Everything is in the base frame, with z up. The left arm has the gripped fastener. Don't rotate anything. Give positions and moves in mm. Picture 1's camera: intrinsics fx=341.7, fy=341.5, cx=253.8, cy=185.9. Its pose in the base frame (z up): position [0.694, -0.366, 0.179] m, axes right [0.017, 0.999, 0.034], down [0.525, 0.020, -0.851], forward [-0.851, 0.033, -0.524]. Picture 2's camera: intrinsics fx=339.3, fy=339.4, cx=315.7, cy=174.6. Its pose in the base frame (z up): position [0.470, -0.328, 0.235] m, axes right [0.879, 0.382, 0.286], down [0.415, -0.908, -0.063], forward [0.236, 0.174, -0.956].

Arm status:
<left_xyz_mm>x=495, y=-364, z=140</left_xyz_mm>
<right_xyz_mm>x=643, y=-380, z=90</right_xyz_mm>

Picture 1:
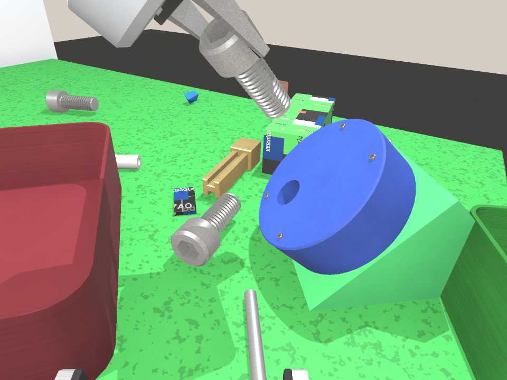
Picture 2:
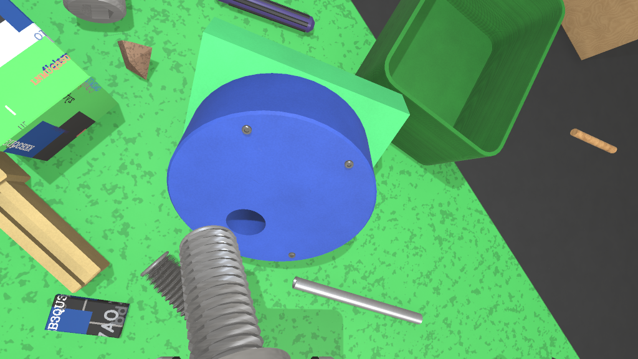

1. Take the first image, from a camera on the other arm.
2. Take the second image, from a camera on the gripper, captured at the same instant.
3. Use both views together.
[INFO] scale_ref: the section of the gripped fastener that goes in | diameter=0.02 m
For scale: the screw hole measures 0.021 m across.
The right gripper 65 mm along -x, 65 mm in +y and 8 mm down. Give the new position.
x=578, y=-315, z=82
